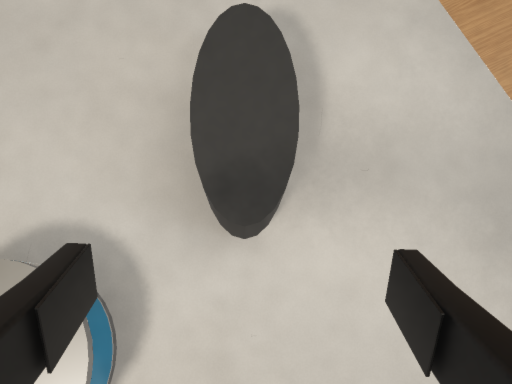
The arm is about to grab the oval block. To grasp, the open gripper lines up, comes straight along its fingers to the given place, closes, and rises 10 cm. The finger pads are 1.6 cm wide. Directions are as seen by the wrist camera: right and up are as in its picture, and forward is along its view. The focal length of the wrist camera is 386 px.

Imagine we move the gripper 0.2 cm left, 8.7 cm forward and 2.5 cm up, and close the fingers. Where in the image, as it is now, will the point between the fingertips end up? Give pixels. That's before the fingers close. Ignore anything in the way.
[245, 182]

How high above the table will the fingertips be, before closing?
2.1 cm

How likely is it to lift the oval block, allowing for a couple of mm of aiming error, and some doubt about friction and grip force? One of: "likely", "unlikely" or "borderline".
likely
